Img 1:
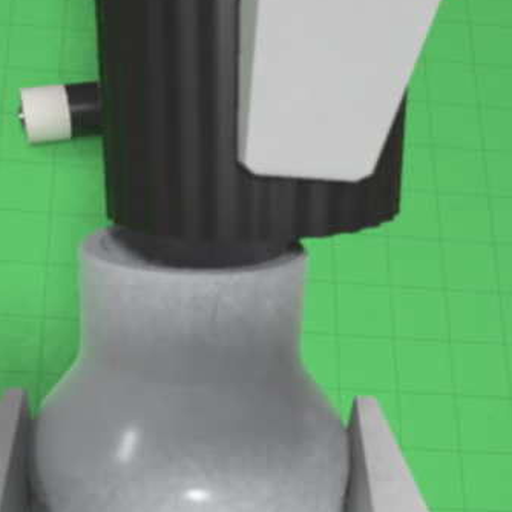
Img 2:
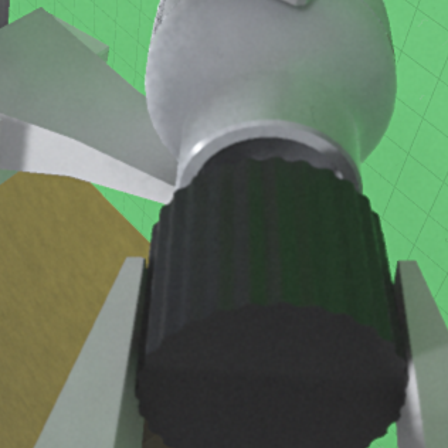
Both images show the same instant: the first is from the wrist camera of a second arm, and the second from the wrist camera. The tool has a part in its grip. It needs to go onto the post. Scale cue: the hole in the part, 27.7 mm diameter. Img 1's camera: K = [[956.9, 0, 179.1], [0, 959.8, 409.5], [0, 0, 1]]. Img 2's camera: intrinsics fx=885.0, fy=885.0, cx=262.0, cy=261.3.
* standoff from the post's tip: 3.7 mm

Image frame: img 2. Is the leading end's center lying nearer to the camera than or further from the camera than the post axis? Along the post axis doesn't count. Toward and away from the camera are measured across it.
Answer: further

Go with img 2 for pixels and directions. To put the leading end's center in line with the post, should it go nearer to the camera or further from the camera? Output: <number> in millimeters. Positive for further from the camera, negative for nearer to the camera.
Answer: -6.8

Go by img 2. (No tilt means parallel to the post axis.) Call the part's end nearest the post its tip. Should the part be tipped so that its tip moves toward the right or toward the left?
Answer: Its tip should move toward the right.

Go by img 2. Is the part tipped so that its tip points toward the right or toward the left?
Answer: Its tip points toward the left.
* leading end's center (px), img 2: (267, 250)
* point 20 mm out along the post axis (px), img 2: (267, 303)
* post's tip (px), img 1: (193, 243)
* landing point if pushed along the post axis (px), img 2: (267, 233)
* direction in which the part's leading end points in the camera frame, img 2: [-0.02, -0.69, 0.73]
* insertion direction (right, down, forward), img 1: [-0.02, 0.91, 0.41]
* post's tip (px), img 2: (269, 198)
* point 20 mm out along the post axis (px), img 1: (197, 59)

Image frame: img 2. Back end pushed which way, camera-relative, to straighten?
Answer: Away from the camera.

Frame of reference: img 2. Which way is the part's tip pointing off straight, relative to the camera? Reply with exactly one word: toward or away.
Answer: away
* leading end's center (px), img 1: (251, 209)
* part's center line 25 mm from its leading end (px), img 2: (272, 388)
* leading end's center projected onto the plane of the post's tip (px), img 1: (249, 241)

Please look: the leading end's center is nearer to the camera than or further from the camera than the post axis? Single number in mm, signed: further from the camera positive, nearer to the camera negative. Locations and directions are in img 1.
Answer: 1.8
